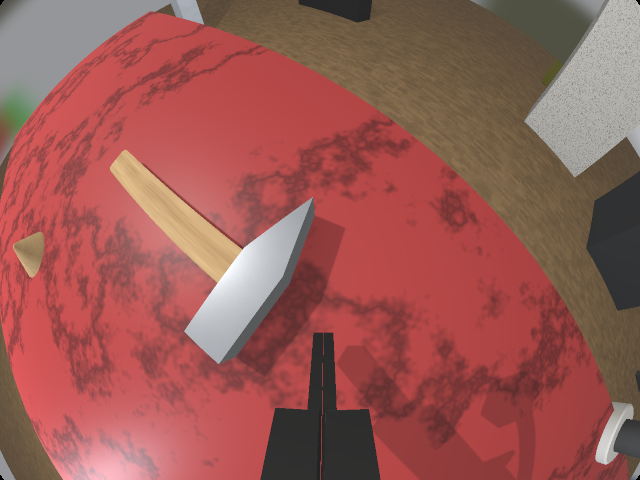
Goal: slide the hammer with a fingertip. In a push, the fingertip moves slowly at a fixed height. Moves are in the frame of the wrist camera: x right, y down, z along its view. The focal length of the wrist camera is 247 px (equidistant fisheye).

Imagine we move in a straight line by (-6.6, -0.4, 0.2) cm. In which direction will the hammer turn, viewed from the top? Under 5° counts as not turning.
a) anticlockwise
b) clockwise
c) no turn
b
